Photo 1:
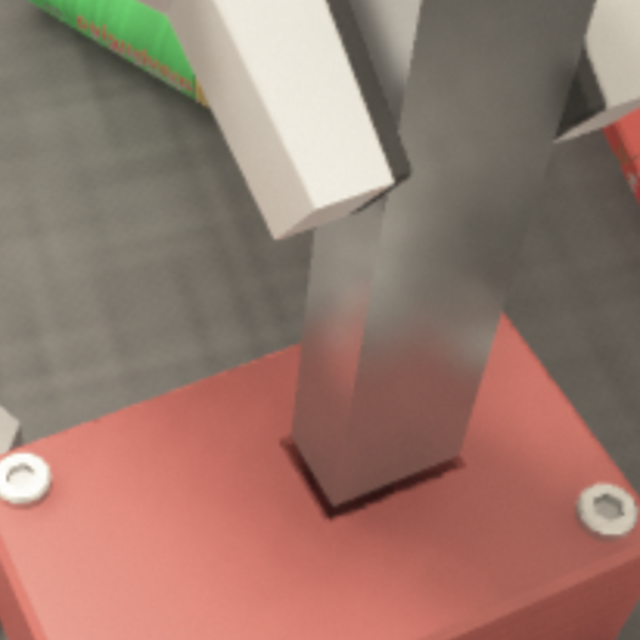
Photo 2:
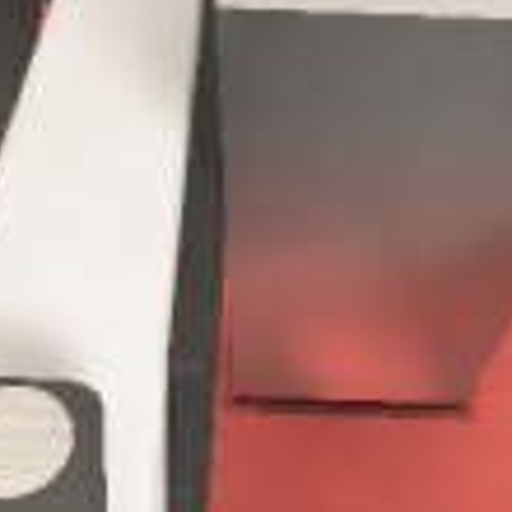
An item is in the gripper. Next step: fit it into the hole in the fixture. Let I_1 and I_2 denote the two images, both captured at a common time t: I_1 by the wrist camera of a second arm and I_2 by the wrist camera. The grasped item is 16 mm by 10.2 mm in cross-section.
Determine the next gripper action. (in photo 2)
It's lined up and straight, so guide it straight in.
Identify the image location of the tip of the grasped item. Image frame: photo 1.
x=374, y=445
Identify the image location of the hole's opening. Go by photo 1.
x=371, y=453
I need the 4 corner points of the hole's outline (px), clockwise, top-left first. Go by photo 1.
x=285, y=442, x=412, y=393, x=459, y=464, x=329, y=516
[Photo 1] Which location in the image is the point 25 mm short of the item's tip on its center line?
x=403, y=305
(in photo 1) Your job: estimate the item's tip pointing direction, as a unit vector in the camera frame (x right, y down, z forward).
[-0.01, 0.54, 0.84]
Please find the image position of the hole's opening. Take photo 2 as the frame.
x=352, y=324
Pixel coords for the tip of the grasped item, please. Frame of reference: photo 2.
x=349, y=322
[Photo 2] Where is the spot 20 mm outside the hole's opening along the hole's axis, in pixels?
x=366, y=268
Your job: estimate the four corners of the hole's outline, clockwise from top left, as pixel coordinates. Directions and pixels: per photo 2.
x=241, y=242, x=465, y=251, x=466, y=409, x=233, y=401
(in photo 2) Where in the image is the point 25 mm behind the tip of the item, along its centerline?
x=367, y=248
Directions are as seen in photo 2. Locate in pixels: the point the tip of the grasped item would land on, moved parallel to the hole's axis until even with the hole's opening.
x=349, y=326
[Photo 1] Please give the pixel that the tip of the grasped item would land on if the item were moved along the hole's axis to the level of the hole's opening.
x=373, y=452
